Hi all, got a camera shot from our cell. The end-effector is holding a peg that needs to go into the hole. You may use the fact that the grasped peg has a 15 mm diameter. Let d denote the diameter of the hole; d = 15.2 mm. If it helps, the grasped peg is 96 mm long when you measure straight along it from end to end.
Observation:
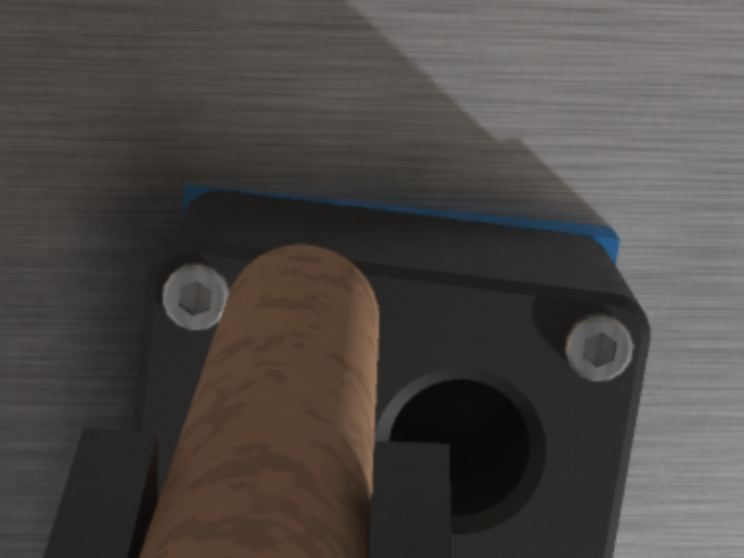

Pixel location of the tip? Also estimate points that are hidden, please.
x=301, y=321
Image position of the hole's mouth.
x=459, y=451
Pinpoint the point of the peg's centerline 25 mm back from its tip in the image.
x=287, y=395
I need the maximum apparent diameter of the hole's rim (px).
143
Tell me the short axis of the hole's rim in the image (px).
136
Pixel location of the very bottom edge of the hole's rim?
x=457, y=520
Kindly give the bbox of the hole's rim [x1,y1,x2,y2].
[388, 382, 530, 520]
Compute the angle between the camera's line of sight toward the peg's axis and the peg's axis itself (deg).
15
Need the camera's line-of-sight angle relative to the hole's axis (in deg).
15
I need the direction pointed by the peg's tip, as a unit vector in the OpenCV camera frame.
[0.05, -0.32, 0.94]
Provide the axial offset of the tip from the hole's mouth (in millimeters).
17
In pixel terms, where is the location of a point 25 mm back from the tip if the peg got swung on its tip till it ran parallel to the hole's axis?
x=289, y=380
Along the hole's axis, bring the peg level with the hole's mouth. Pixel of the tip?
x=308, y=287
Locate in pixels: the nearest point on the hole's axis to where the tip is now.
x=465, y=498
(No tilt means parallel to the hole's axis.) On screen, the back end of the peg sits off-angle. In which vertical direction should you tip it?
Up
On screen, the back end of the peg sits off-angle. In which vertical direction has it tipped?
Down
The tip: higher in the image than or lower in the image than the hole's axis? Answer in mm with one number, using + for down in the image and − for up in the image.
-18
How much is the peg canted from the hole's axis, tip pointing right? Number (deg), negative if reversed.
0
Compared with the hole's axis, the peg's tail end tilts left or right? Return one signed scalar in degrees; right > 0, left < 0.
0
